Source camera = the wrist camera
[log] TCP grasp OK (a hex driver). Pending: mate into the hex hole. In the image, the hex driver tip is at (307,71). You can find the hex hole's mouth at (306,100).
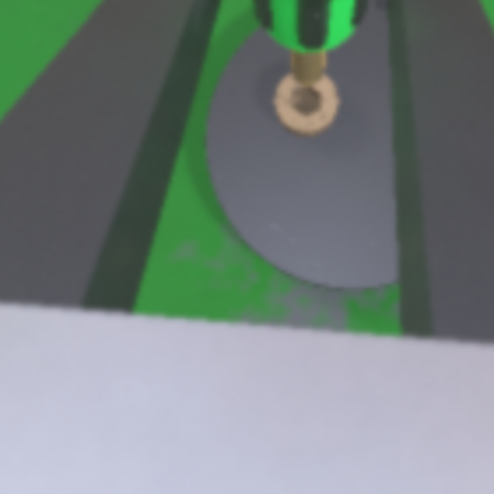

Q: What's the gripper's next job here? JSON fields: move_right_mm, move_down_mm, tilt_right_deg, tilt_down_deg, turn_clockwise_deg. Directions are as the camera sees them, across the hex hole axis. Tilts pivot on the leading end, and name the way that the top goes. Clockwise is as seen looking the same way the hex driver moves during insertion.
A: {"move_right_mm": 0.0, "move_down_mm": -0.3, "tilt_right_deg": 0, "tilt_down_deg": 0, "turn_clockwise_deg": 0}
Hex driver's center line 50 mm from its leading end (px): (308,25)
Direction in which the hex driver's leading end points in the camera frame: [-0.02, 0.29, 0.96]
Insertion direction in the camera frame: [-0.02, 0.30, 0.95]

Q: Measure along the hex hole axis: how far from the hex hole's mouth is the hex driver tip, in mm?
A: Hard to tell from nearly end-on: about 29 to 64 mm. A side view would help.
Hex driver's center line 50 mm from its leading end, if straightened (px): (309,23)
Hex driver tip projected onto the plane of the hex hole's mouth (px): (306,101)
